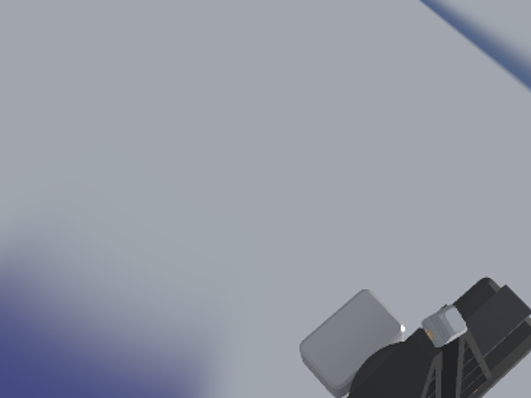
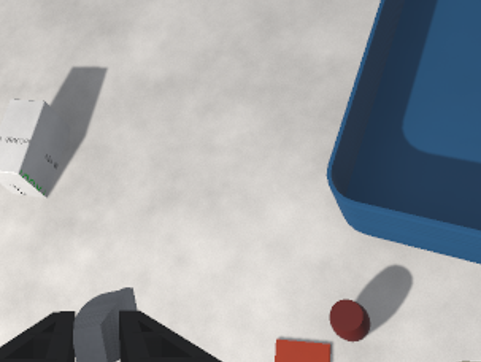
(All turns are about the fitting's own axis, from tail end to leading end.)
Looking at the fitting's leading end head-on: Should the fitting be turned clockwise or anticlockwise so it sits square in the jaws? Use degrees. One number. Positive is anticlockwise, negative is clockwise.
10.5

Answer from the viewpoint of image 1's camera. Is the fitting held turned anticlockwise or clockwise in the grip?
clockwise

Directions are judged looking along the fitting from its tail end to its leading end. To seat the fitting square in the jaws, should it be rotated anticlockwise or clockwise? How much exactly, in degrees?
clockwise, 10.5°
